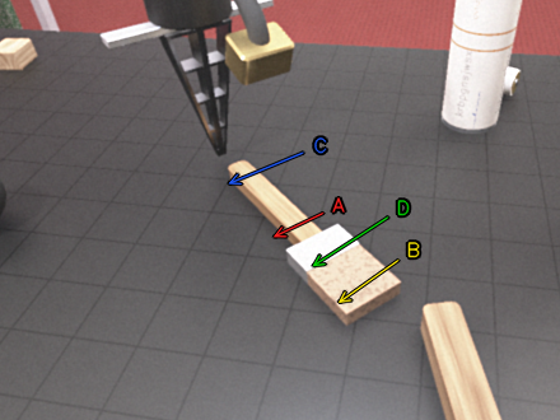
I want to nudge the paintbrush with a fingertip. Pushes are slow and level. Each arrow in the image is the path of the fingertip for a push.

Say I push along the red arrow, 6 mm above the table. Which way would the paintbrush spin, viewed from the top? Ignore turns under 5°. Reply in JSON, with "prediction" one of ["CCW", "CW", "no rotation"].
{"prediction": "CCW"}

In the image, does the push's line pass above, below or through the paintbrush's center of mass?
Above it

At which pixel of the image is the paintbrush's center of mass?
(309, 240)

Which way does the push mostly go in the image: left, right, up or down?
left
